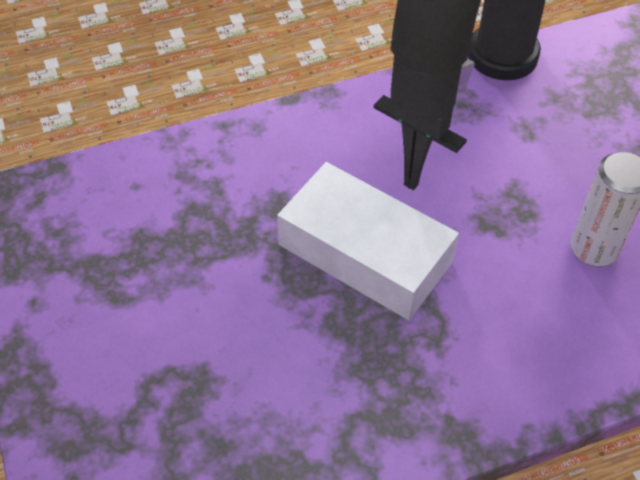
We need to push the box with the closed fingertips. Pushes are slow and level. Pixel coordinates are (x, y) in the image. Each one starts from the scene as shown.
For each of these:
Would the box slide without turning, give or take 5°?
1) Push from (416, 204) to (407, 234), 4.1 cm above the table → No.
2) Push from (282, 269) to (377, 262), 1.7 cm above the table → No.
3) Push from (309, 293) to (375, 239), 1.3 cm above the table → Yes.
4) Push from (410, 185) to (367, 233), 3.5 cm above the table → Yes.
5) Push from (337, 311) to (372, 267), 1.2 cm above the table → No.
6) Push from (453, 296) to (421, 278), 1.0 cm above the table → Yes.
